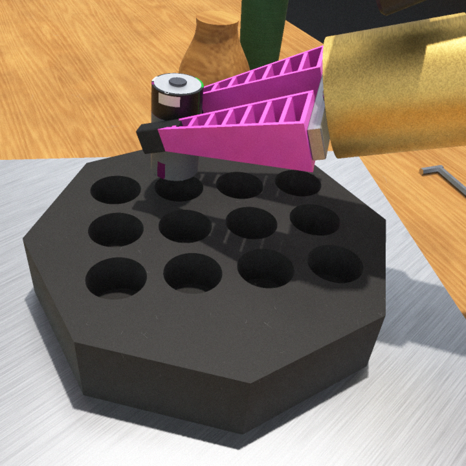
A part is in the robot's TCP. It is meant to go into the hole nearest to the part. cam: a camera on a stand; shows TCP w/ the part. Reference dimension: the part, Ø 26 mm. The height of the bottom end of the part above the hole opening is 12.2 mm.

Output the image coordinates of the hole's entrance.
[179, 187]
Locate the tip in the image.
[174, 168]
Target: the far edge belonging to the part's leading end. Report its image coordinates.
[174, 155]
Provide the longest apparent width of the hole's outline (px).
49 px
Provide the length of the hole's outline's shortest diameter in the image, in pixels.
28 px
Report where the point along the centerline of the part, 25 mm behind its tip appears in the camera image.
[175, 128]
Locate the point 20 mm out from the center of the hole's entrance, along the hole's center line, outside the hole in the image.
[179, 156]
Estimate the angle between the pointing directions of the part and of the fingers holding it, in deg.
70°
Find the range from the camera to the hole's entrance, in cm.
30.8 cm
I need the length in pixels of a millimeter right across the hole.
1.8
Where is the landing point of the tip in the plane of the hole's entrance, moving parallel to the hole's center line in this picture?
[174, 186]
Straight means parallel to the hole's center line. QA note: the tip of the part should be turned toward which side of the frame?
Right
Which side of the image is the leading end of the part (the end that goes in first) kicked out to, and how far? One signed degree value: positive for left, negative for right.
2°
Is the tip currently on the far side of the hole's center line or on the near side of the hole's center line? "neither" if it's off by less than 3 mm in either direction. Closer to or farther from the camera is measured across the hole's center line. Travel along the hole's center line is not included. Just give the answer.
neither
